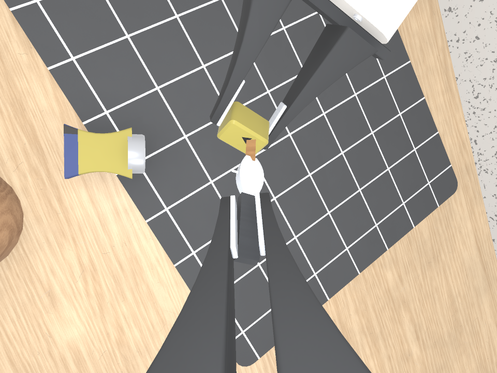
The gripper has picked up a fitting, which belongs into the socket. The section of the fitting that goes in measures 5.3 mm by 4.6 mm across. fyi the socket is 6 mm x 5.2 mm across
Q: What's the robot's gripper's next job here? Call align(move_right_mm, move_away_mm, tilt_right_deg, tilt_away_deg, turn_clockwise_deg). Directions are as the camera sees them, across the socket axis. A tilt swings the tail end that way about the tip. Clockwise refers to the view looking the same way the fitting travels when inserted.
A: align(-2.9, 4.5, -3, -1, 13)

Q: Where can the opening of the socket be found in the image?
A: (246,139)

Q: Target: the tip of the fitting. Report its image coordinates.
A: (251,141)

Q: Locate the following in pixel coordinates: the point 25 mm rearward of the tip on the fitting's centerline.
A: (250,176)

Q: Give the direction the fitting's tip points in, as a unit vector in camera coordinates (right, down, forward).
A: [0.04, -0.79, 0.61]

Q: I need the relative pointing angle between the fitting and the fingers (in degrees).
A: 12

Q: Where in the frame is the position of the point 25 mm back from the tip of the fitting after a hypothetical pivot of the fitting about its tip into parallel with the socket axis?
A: (247,175)

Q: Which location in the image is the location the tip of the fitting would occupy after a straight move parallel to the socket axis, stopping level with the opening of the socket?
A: (252,134)
